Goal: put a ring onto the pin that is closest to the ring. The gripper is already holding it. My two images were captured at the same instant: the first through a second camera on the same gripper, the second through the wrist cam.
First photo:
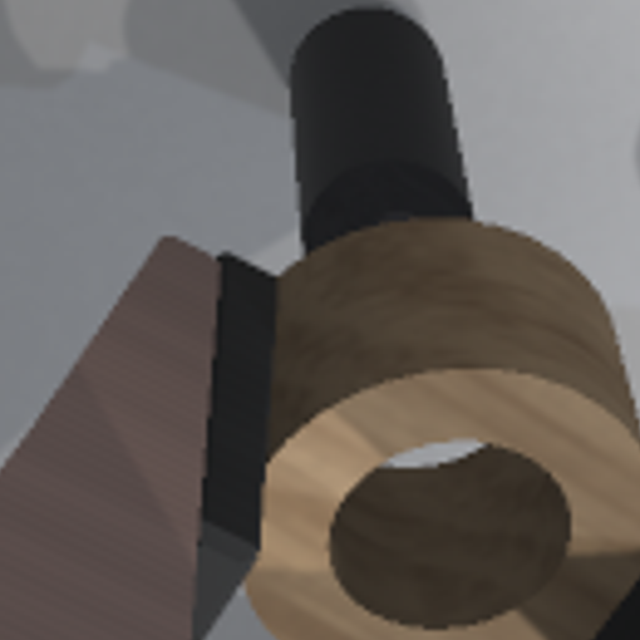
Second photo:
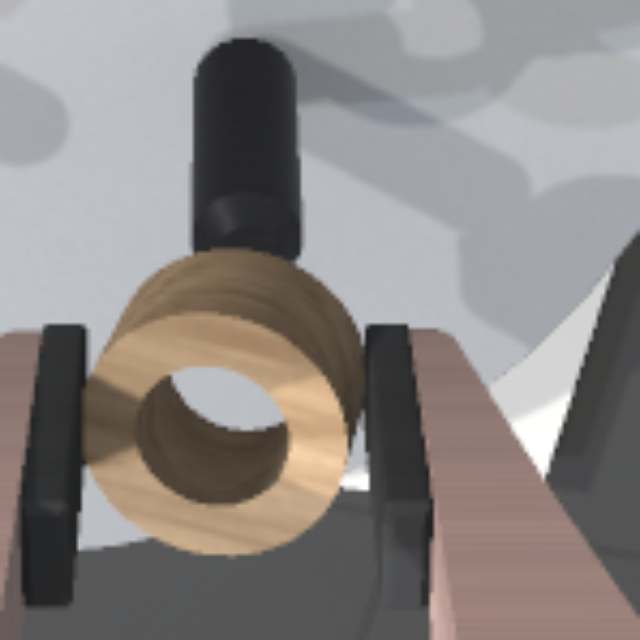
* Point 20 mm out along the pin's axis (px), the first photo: (422, 476)
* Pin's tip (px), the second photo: (247, 253)
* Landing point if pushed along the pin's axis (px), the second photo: (239, 253)
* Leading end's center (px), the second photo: (240, 364)
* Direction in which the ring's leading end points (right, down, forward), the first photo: [-0.12, -0.55, 0.83]
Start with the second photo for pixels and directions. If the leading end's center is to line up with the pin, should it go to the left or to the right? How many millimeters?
Right, 0.5 mm
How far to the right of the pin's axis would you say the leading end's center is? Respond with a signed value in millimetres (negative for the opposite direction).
-0.5
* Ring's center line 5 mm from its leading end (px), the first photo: (436, 464)
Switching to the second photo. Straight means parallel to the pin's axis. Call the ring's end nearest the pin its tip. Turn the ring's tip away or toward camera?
toward
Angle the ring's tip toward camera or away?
toward
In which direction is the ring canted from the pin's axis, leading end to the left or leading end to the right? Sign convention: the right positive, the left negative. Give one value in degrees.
+10
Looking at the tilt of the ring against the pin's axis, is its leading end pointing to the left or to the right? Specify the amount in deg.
Right, 10°
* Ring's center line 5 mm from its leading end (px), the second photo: (225, 404)
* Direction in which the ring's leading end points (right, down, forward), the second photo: [0.19, -0.35, 0.92]
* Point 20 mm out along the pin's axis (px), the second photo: (250, 463)
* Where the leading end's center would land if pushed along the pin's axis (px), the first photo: (402, 261)
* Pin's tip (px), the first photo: (391, 256)
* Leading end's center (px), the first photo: (419, 376)
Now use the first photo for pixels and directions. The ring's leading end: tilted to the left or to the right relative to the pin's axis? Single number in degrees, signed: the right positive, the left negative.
-2
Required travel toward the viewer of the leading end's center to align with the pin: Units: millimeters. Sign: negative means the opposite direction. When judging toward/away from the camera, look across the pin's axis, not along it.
+0.3
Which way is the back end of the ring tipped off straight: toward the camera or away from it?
The back end is tipped away from the camera.
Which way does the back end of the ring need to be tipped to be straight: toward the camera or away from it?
The back end needs to be tipped toward the camera.
